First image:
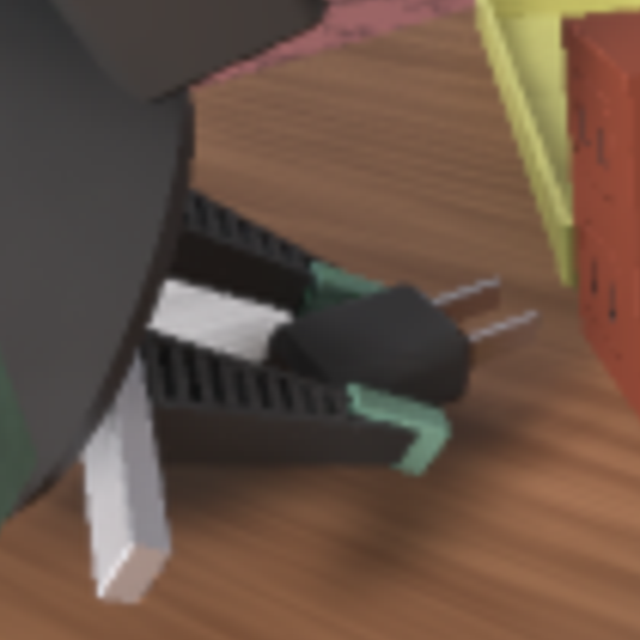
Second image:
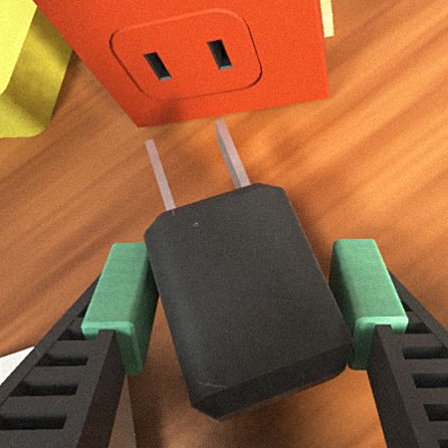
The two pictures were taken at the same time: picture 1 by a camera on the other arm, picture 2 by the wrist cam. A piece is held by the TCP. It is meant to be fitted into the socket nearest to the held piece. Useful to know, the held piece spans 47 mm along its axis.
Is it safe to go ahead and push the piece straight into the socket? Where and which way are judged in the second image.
Not yet. Tilt the piece's back end 18.9 degrees left and 7.2 degrees to the far side, pivoting on its tip. Twist it 14.5 degrees counterclockwise, as seen from its back end. Move the piece 1.1 mm to the near side. Then guide it straight in.

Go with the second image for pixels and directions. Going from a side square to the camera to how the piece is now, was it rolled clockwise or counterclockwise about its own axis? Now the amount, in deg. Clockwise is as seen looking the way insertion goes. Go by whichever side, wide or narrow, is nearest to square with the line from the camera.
5.0 degrees clockwise

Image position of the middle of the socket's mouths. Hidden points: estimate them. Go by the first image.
(602, 289)

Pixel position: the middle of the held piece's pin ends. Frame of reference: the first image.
(517, 309)

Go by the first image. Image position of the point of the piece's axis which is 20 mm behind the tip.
(425, 342)

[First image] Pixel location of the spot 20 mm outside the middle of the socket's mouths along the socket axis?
(500, 306)

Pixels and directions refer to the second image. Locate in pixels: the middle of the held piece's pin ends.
(186, 139)

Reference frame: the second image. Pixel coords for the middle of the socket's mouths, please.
(188, 61)

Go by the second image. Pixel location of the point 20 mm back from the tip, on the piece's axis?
(220, 233)

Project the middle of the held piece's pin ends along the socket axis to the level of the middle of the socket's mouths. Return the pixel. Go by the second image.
(190, 65)

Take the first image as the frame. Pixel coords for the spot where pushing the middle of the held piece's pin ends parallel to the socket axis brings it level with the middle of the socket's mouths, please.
(602, 294)

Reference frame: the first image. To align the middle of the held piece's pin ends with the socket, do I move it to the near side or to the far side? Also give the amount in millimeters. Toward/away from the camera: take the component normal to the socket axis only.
0.6 mm to the near side
